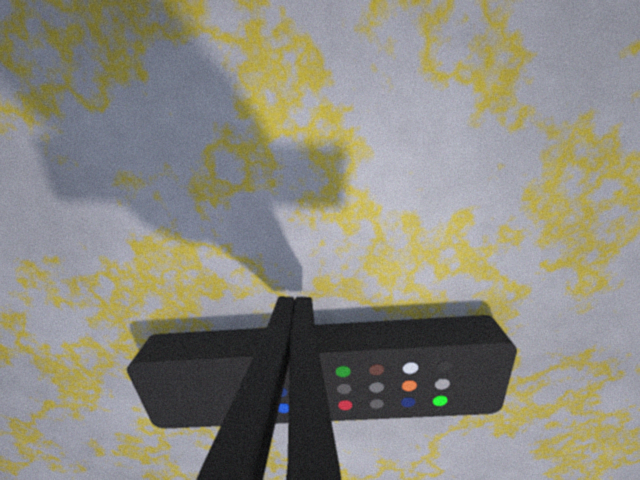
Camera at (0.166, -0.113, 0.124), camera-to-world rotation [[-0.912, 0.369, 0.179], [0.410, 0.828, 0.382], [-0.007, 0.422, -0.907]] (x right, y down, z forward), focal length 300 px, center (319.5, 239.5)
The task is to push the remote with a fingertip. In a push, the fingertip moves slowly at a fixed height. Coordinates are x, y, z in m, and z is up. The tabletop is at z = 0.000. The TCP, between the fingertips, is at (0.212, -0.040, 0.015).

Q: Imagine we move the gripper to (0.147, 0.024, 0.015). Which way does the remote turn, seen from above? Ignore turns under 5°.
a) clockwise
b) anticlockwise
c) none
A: a
